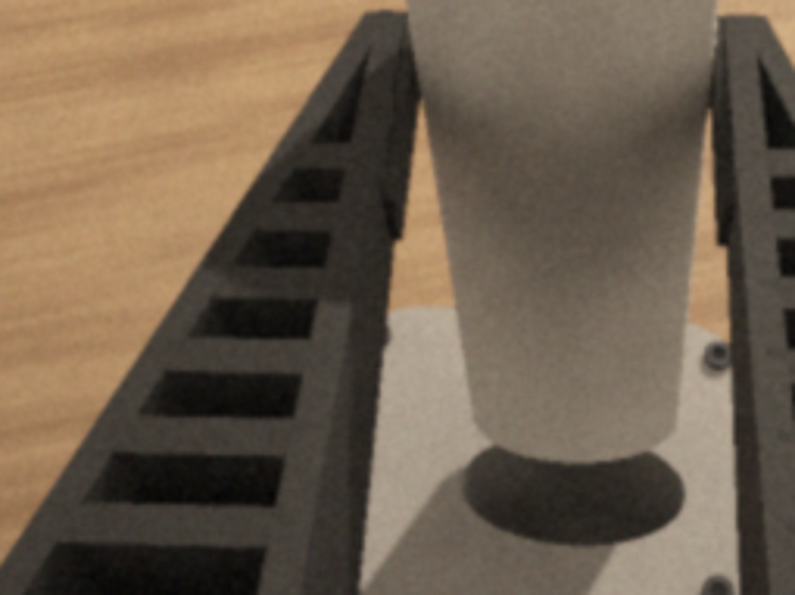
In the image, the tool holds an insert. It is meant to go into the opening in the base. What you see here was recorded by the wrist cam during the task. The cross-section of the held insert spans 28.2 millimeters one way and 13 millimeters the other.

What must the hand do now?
Turn the insert 3° clockwise, as seen from its upper end. Shift the insert 6.9 mm toward the camera. Then push it straight in.
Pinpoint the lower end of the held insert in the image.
(575, 416)
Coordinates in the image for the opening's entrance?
(572, 487)
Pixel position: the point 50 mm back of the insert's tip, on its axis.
(569, 222)
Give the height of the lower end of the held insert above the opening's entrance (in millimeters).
7.5 mm
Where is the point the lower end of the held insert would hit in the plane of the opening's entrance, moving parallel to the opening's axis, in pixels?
(576, 438)
